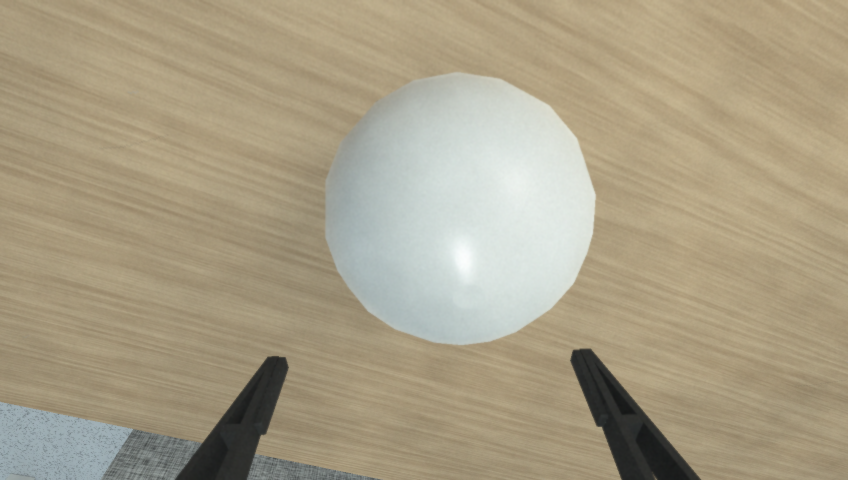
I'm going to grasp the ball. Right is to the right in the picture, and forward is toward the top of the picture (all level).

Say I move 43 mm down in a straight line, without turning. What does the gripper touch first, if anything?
Nothing
